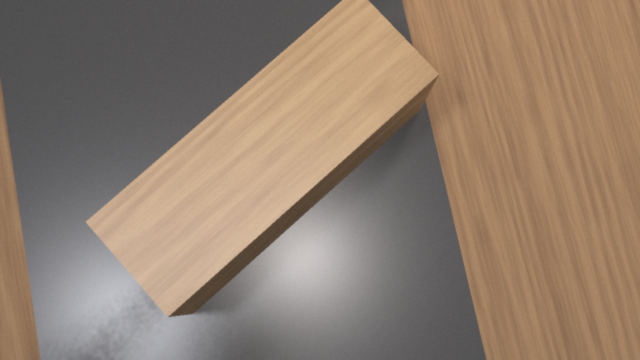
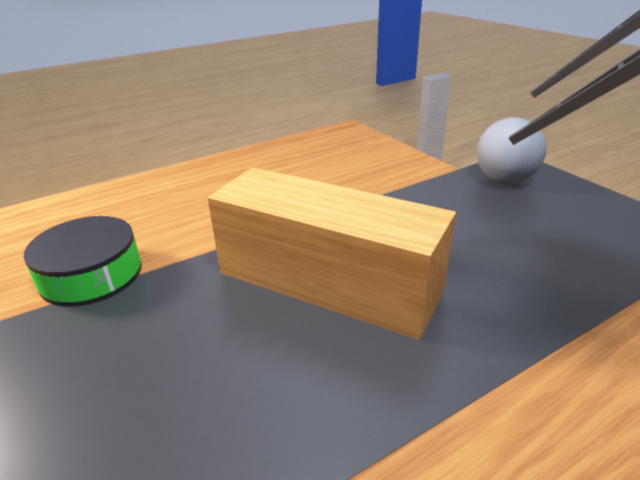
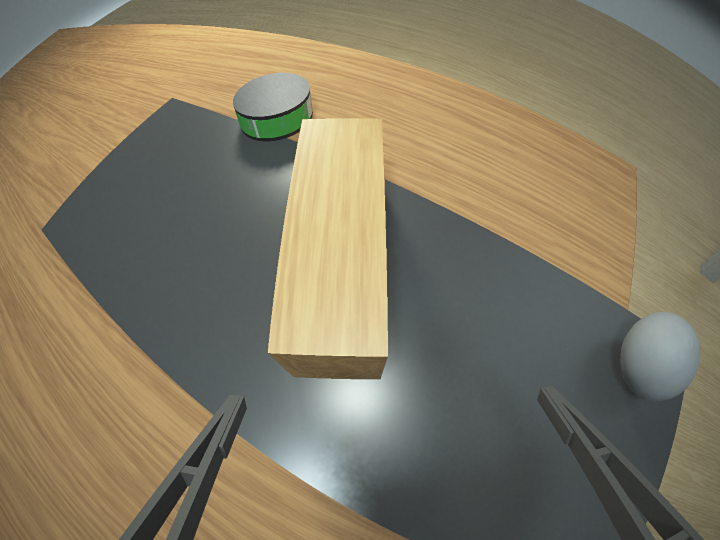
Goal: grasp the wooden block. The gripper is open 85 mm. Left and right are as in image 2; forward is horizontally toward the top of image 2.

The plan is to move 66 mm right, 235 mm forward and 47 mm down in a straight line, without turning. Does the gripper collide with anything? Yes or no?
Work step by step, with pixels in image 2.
Path of the gripper's tip: [523, 115] to [499, 82]
Height above the table: 153 mm to 106 mm
Nothing is in the way.
Answer: No
